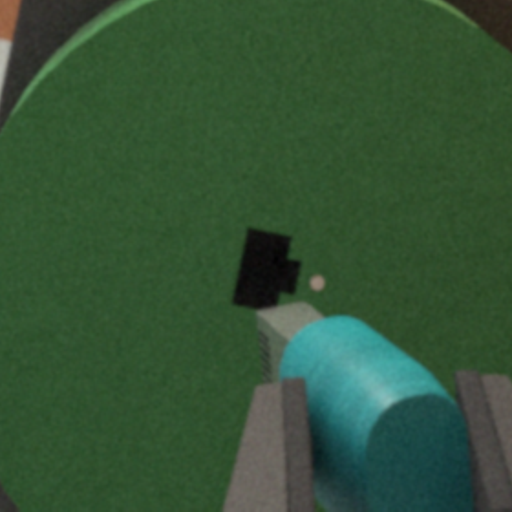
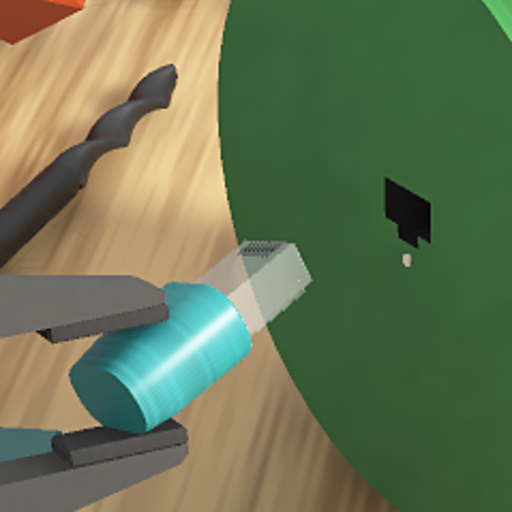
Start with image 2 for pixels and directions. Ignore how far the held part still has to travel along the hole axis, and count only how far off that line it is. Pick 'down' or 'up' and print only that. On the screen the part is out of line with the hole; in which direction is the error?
down

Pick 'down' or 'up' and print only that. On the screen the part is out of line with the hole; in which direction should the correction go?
up

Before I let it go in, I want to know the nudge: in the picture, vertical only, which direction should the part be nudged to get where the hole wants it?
Up

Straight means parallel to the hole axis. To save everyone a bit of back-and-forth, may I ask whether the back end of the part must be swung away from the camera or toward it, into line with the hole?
Away

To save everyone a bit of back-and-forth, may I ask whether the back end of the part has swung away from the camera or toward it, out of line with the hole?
Toward

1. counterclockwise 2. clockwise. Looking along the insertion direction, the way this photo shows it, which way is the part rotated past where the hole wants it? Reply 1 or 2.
1

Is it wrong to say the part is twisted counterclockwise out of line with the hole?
No

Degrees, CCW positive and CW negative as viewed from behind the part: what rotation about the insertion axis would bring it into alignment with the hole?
-17°

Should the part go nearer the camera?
Yes

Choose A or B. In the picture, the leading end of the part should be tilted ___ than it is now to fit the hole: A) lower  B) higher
A

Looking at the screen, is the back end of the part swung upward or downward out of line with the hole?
downward

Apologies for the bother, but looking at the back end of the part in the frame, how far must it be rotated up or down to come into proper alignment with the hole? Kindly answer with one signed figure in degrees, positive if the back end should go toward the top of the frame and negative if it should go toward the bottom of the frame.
+19°
